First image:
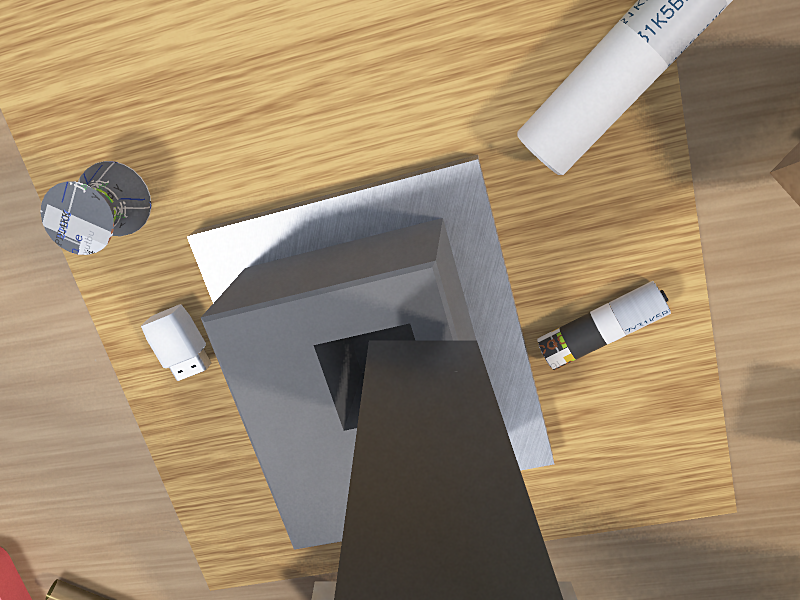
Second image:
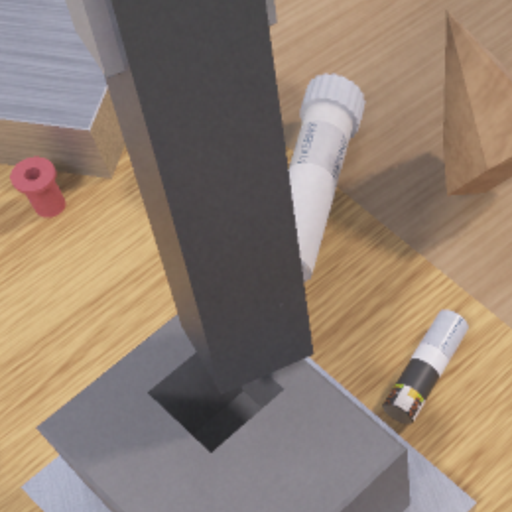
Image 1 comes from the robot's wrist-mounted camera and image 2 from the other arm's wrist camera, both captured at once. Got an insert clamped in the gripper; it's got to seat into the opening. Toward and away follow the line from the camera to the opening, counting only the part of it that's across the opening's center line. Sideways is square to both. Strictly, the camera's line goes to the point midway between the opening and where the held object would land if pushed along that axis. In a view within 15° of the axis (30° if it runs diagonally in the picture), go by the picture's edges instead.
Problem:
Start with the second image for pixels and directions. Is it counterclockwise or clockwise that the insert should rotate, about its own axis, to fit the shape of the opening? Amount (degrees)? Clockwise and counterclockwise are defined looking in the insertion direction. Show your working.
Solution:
Across its leading end, its midline runs from (201, 359) to (291, 321)
Matched to the opening, that would run from (208, 368) to (284, 313)
So it's rolled about 16° clockwise
Answer: 16 degrees counterclockwise
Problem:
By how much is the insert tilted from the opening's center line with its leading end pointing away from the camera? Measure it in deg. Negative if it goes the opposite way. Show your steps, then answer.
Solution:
If it were straight, the insert would be seen about 33° from end-on
It's seen about 41° from end-on
Its back end leans 41 - 33 = 8° away from the camera, so its leading end points towards the camera
Answer: -8
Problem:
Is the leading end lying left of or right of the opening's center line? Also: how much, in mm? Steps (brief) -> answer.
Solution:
Leading end at (247, 340), opening at (215, 390)
Gap along the axis ≈ 13.9 mm
Pushed straight in, it lands at (254, 361)
Its miss has a component of 46.7 px right
Scale that way ≈ 2.93 px/mm
Offset = 46.7 / 2.93 = 15.9 mm
Answer: 15.9 mm right
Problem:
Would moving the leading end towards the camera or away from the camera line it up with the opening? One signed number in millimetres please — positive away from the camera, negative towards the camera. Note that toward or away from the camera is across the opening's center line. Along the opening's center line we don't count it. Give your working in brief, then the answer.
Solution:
The second image: leading end at (247, 340), opening at (215, 390)
The first image: leading end at (422, 391), opening at (375, 378)
Let g be the gap along the axis, d the offset away from the second image's camera, and s the offset to the right in the second image
s ≈ 15.9 mm
In the second image it looks 11.5 mm out along the axis: 0.51 g + 0.86 d - 0.04 s = 11.5
In the first image it looks -0.2 mm out along the axis: 0.47 g - 0.87 d - 0.11 s = -0.2
Solving: g = 14.0 mm, d = 5.8 mm
Answer: -5.8
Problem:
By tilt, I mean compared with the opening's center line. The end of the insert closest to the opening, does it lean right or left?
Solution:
It leans left.
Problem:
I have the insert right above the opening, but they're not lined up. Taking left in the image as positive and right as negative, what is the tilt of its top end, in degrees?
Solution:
-5°
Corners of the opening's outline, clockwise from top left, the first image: (313, 345), (410, 323), (437, 411), (343, 430)
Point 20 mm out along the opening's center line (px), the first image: (367, 408)
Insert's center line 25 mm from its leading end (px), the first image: (425, 423)
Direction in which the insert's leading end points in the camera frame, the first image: [0.00, -0.24, 0.97]
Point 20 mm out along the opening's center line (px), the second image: (202, 361)
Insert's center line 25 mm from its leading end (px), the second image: (235, 288)
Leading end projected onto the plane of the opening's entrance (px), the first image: (425, 371)
